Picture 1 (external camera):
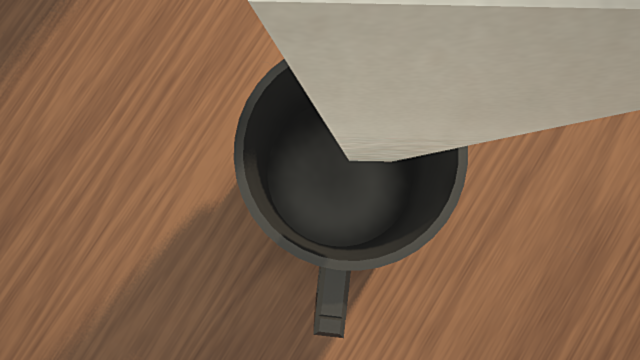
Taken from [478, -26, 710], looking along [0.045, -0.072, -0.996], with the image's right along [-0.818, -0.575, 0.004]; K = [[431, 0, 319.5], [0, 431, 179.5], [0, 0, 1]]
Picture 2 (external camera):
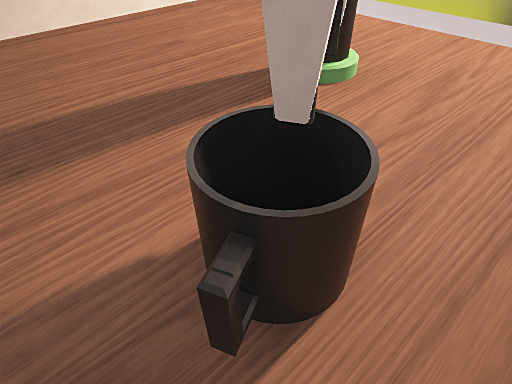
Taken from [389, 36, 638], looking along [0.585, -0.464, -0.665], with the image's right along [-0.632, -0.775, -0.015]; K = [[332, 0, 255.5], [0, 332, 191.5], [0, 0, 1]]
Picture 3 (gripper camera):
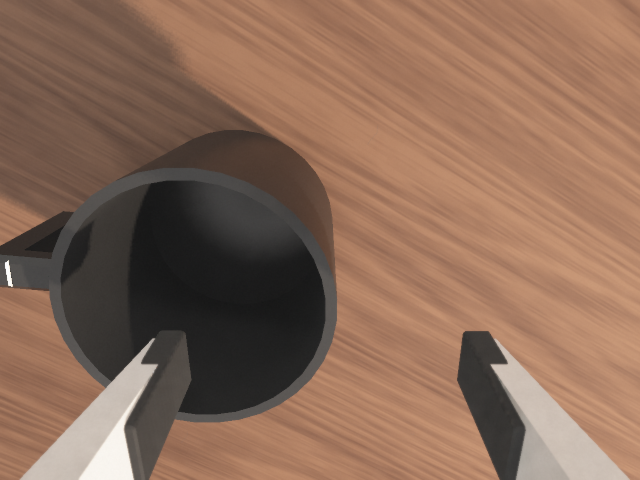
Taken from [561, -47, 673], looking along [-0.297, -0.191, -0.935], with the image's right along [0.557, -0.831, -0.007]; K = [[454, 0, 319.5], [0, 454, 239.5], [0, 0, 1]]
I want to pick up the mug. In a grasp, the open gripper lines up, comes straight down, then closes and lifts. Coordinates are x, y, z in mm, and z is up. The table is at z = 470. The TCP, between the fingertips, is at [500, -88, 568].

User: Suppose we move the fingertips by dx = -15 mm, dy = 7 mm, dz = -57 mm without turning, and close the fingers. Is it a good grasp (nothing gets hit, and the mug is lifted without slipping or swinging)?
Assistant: Yes.

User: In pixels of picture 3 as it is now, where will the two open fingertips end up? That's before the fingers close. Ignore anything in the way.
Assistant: [195, 290] and [380, 290]

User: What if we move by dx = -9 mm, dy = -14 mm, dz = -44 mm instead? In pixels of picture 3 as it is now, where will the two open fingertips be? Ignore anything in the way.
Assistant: [242, 320] and [439, 320]

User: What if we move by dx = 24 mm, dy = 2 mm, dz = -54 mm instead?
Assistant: [256, 221] and [456, 221]

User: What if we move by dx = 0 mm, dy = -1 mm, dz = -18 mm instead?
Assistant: [207, 322] and [444, 322]

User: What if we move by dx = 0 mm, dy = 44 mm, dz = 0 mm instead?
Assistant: [37, 275] and [326, 275]

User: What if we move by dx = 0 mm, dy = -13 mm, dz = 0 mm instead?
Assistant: [230, 377] and [495, 377]

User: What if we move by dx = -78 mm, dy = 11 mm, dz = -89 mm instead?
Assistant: [146, 349] and [292, 349]

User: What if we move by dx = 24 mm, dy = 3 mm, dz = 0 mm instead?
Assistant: [221, 285] and [510, 285]
